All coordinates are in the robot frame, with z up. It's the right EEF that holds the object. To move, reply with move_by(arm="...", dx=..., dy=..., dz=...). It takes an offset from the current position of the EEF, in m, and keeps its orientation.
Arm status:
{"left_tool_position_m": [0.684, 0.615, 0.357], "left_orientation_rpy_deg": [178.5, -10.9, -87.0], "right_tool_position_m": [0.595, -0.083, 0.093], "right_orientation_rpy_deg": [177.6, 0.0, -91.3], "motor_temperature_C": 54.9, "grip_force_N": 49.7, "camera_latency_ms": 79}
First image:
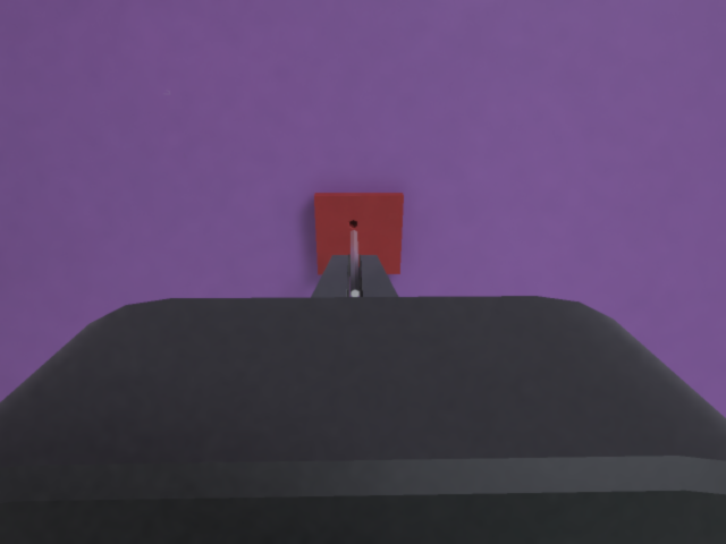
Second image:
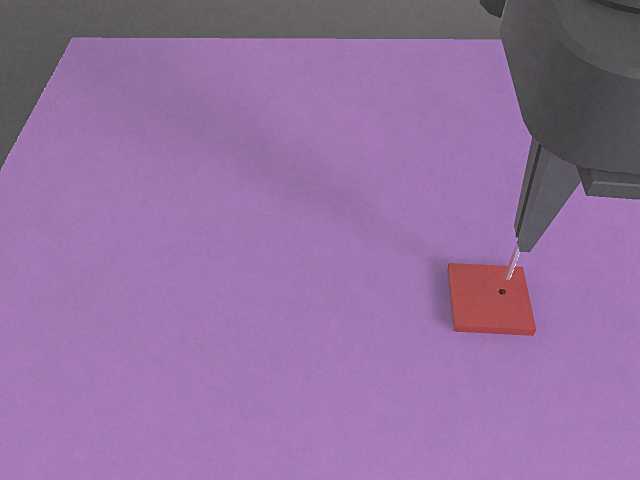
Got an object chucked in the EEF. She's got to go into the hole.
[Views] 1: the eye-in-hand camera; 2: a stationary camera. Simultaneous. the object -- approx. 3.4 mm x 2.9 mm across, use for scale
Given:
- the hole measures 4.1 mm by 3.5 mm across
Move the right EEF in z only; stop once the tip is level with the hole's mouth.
move_by(arm="right", dx=0.000, dy=0.000, dz=-0.011)

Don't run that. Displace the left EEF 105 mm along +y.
move_by(arm="left", dx=0.000, dy=0.105, dz=0.000)
